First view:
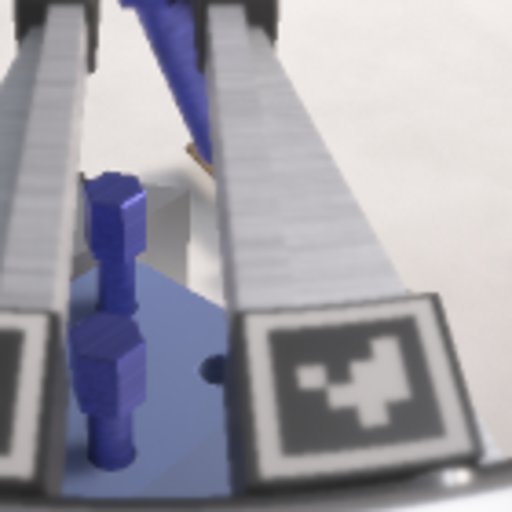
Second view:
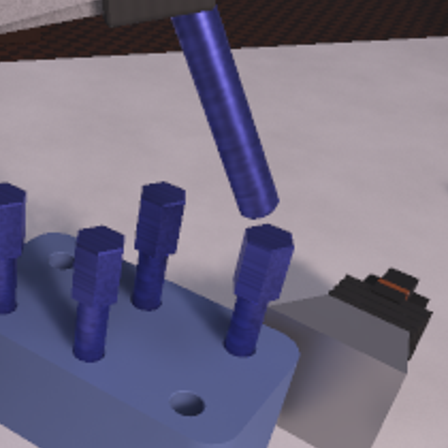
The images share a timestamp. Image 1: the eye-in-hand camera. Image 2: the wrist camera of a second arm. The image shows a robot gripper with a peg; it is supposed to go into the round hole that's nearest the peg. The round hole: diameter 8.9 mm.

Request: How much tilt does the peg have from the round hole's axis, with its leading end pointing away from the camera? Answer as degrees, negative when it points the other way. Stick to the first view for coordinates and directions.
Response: 28
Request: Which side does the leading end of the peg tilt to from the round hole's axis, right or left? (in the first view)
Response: right
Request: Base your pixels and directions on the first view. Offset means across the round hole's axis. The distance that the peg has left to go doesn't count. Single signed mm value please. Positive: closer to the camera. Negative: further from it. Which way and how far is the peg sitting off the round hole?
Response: -6.9
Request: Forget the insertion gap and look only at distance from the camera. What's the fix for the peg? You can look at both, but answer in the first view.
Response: Move it toward the camera.
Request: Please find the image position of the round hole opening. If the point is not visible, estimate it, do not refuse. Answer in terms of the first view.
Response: (219, 369)
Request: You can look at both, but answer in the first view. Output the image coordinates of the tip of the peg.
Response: (221, 147)
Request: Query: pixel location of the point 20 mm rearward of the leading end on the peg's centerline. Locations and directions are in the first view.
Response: (200, 95)
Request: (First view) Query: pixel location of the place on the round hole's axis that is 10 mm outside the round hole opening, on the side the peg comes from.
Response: (221, 339)
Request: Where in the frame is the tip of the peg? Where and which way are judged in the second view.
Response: (261, 212)
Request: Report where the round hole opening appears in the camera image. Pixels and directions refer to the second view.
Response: (187, 403)
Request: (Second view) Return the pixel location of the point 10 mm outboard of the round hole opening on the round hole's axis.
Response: (193, 375)
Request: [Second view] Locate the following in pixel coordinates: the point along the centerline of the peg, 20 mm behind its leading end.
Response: (232, 125)
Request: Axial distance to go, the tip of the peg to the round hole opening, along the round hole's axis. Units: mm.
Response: 56.1 mm
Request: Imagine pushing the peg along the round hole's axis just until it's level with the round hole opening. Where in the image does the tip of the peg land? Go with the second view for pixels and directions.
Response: (212, 398)
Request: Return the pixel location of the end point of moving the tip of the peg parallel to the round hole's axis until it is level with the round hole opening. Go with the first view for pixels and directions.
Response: (210, 346)
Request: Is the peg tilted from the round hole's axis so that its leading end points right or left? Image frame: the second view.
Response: right
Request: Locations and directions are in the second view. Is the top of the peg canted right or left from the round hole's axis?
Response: left
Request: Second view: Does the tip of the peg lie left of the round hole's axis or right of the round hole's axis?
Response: right
